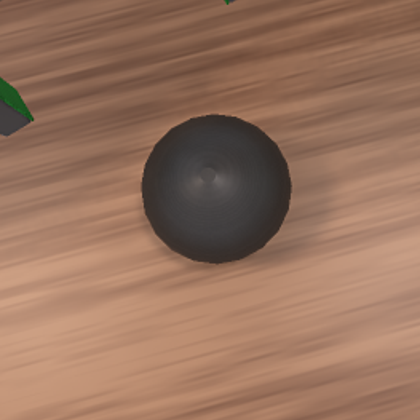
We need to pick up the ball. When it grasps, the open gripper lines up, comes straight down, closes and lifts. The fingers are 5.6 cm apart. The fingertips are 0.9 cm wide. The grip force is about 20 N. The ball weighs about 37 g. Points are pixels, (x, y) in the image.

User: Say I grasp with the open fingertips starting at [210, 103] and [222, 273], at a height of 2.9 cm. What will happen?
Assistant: It's held firmly, and lifts cleanly.
